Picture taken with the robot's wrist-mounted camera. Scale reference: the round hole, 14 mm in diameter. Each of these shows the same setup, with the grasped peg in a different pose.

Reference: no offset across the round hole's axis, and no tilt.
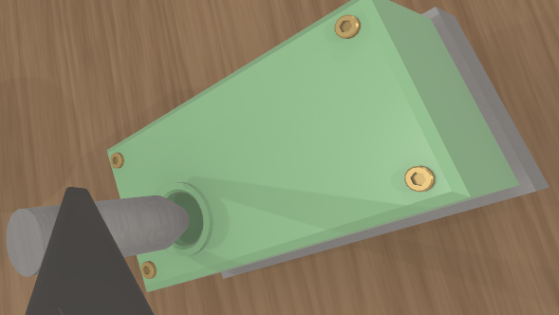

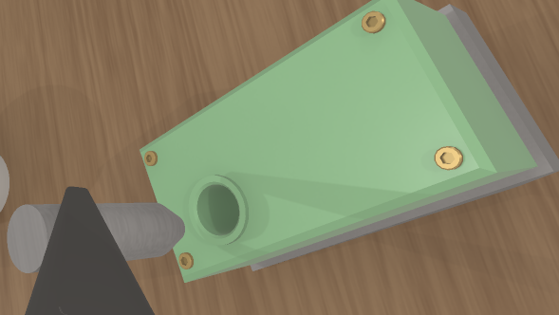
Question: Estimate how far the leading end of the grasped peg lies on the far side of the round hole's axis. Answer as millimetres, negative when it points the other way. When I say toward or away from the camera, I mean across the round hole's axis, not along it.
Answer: 4
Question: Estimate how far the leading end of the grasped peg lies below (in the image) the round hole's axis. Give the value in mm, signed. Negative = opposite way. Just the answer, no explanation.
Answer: 3
